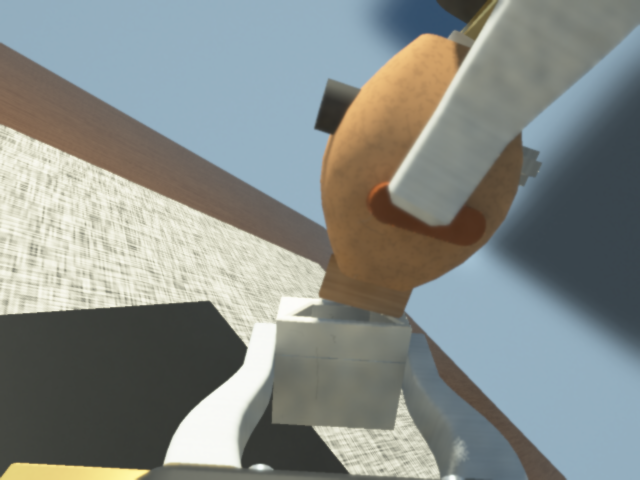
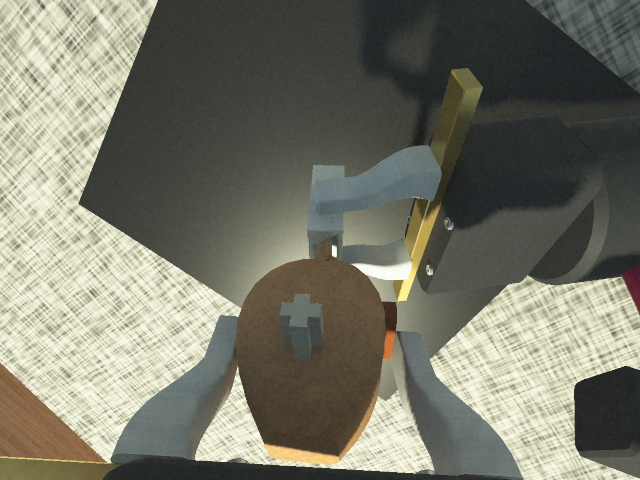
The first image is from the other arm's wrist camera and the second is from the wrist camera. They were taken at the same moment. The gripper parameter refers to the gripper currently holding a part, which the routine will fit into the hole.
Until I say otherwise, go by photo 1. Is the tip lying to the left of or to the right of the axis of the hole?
Right
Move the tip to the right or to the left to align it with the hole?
Left
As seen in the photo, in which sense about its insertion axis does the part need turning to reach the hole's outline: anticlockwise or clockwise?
clockwise
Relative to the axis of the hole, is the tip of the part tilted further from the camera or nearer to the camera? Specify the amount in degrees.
4° nearer
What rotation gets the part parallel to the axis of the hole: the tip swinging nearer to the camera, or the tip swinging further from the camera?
Further
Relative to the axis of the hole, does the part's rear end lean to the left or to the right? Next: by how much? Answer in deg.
12° right
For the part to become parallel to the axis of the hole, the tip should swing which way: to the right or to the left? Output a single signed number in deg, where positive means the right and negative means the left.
+12
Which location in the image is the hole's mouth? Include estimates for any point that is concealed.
(343, 310)
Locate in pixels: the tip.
(358, 303)
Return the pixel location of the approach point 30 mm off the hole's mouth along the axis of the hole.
(353, 214)
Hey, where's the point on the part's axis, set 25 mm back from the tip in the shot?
(386, 226)
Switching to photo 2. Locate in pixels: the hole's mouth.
(325, 259)
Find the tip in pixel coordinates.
(325, 258)
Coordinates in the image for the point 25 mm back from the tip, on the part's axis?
(319, 307)
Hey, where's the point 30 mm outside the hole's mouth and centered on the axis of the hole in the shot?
(322, 326)
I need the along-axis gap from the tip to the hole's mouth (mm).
2.7
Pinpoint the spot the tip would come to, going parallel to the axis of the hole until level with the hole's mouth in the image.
(325, 253)
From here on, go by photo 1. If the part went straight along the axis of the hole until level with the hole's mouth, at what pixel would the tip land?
(357, 312)
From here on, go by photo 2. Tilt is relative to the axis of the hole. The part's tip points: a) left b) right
b
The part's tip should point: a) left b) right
a
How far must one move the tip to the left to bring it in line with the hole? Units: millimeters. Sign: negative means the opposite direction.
-0.2
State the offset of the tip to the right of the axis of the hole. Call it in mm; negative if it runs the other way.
-0.2
